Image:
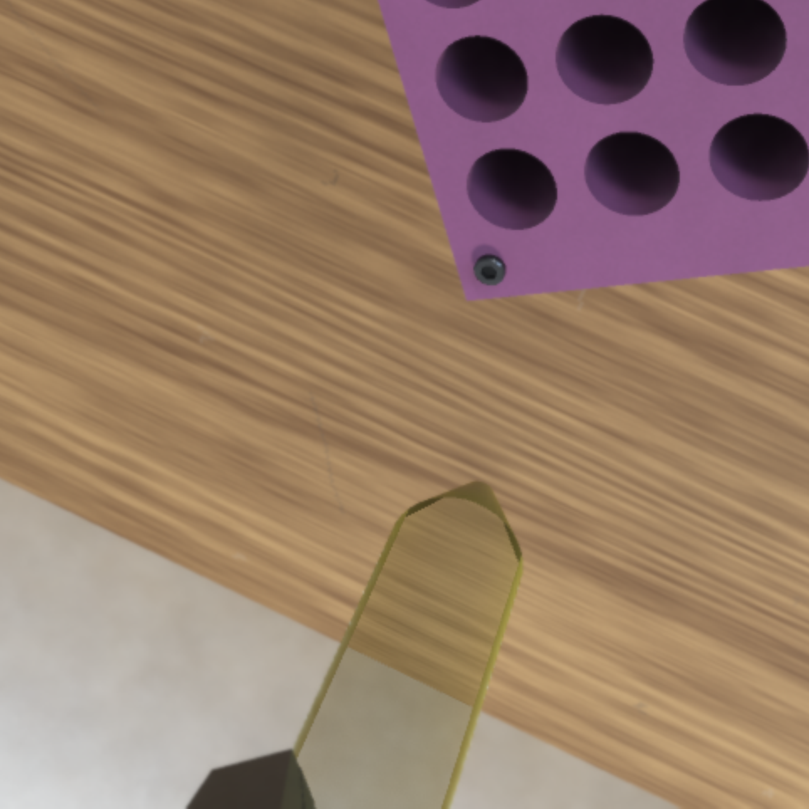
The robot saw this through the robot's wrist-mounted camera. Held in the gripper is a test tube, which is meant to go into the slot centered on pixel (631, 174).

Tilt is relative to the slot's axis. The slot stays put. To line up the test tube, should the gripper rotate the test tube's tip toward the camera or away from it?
Rotate the tip 8° toward the camera.
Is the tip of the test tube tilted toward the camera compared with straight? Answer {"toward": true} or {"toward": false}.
{"toward": false}
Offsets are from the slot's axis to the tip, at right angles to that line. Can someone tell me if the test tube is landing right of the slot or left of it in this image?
It's landing left of it.
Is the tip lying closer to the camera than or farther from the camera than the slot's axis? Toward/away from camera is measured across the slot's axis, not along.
Closer
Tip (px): (478, 495)
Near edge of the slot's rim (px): (645, 134)
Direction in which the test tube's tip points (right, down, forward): [0.28, -0.35, 0.89]
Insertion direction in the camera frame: [0.30, -0.47, 0.83]
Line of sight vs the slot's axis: 28°
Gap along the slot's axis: 88.9 mm
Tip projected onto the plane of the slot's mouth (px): (612, 125)
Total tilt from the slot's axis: 8°
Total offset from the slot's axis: 8.3 mm
